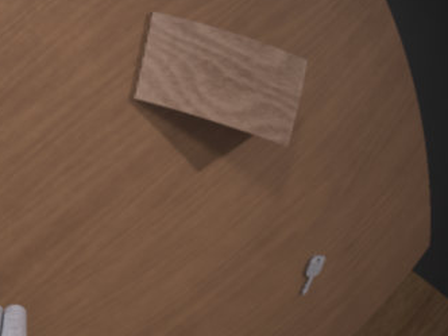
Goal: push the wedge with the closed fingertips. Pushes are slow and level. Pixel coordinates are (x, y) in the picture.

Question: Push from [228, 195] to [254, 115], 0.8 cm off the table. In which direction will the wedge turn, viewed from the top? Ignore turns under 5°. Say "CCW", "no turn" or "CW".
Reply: CCW
